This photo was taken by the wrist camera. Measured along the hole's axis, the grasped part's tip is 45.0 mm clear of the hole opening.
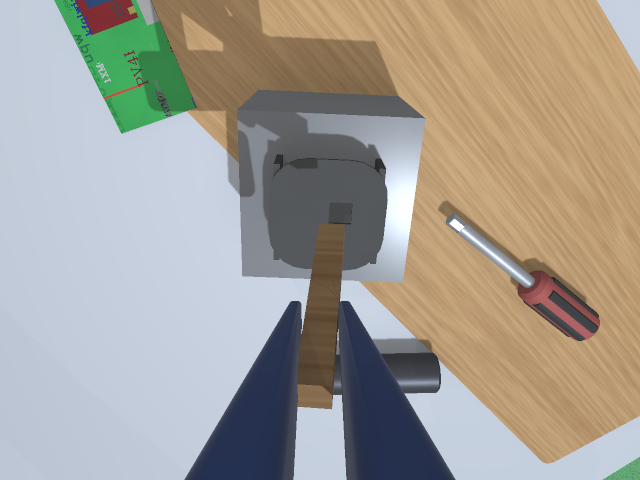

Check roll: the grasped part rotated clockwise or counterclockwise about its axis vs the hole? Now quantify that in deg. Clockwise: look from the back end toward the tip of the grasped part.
Counterclockwise, 3°

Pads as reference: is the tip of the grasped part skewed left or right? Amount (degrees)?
Right, 5°

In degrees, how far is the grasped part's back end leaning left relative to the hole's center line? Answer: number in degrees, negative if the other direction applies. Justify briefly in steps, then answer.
Tip at (331, 234)
50 mm back along its center line: (320, 335)
If it were straight, that would be at (335, 307)
The difference has a component of 18.3 px left
At about 3.55 px/mm, that's 18.3 / 3.55 = 5.2 mm
Its back end leans asin(5.2 / 50) = 6° that way, so its tip points right
So: 6

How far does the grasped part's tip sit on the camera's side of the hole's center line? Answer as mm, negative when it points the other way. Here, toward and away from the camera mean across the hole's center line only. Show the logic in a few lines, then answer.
Tip at (331, 234), hole at (340, 213)
Gap along the axis ≈ 45.0 mm
Pushed straight in, it lands at (329, 194)
Its miss has a component of 19.4 px closer to the camera
Scale that way ≈ 2.0 px/mm
Offset = 19.4 / 2.0 = 9.7 mm
So: 9.7

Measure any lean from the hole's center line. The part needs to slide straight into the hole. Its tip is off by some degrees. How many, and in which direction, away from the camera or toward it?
11 degrees, toward the camera.

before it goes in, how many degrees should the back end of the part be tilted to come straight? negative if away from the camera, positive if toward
+11°

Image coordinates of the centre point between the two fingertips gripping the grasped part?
(320, 314)

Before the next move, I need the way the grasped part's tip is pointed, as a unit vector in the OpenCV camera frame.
[0.09, -0.59, 0.80]
